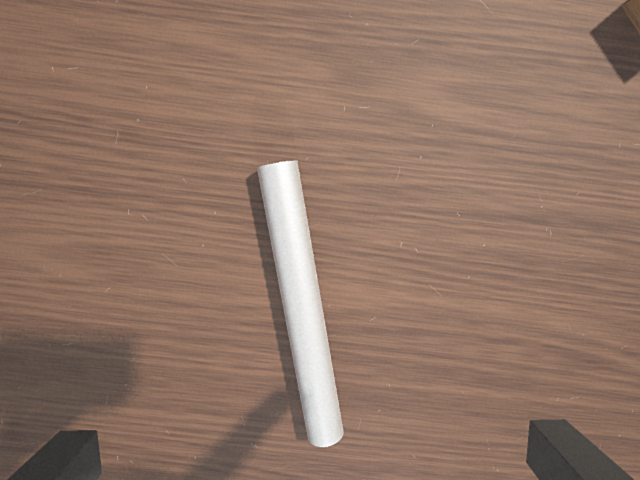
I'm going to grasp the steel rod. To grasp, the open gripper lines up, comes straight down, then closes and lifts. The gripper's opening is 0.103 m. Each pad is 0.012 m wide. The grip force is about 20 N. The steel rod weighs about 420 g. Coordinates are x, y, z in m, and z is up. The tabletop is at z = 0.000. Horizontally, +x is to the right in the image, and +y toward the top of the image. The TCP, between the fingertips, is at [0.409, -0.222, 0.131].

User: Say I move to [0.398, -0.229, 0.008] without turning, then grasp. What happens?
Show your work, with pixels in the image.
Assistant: Open fingertips: [199, 308] and [385, 305]
Their height above the table: 0.008 m
Way in: clear.
The fingers overlap it by 0.013 m from their tips.
Width at the pads: 0.022 m
Once gripped, the pads press on it about 5° from head-on.
Weight: about 420 g
Center of mass: [302, 307], 0.001 m horizontally from the middle of where it's gripped
The pads can hold that.
Answer: It's held firmly, and lifts cleanly.

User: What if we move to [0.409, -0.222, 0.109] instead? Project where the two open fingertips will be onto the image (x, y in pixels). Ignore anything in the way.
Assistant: [140, 398] and [487, 391]

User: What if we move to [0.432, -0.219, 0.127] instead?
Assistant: [198, 432] and [608, 423]
